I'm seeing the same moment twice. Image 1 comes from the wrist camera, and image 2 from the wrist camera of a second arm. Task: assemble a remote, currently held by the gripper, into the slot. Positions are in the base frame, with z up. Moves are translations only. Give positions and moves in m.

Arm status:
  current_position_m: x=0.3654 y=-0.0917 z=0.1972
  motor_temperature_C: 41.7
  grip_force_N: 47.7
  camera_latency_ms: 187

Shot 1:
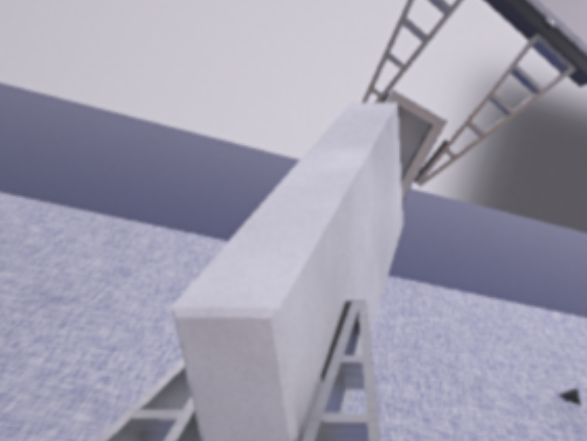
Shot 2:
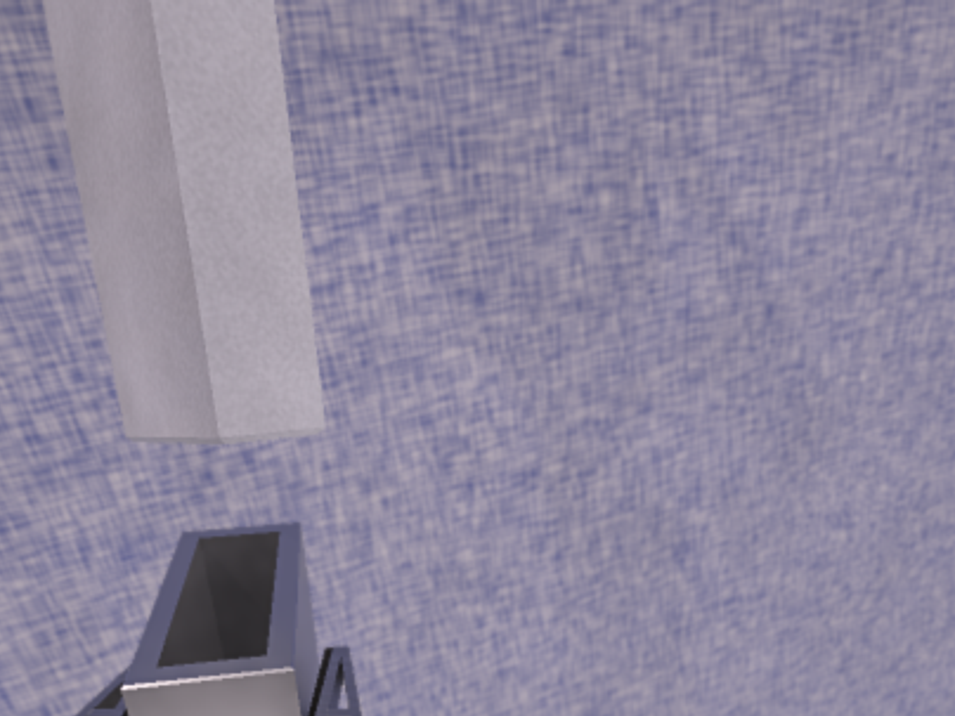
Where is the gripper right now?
x=0.3654 y=-0.0917 z=0.1972
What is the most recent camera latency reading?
187 ms
